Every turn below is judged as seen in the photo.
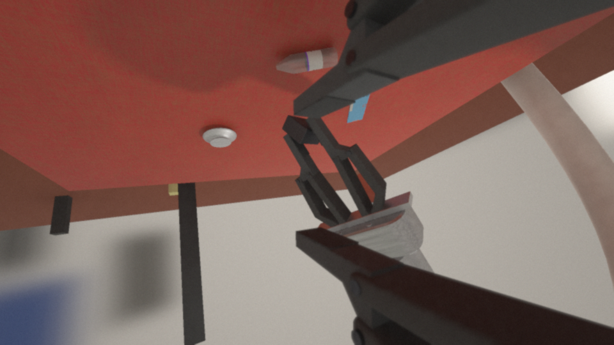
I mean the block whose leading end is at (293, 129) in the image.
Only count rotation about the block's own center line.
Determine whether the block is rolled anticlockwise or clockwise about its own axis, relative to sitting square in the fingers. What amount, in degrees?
anticlockwise, 29°

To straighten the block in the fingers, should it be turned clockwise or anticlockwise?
clockwise

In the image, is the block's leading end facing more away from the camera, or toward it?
toward
